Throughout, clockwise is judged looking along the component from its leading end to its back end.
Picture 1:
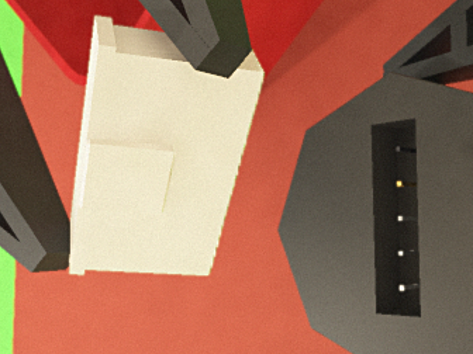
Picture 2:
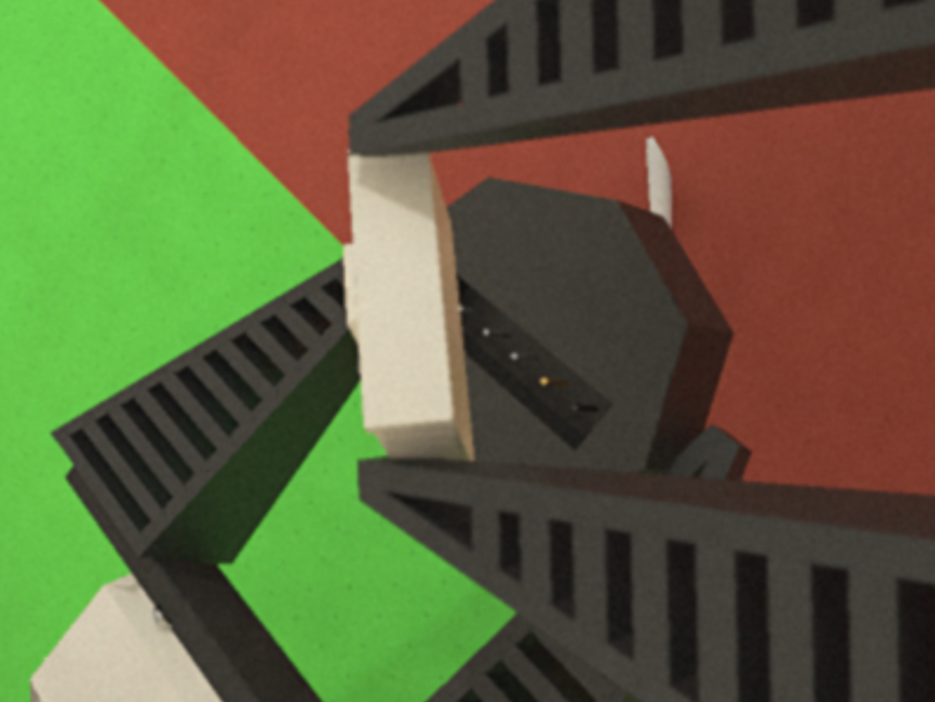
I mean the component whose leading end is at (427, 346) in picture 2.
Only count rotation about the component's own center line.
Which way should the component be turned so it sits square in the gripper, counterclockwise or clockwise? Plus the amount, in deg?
7 deg counterclockwise
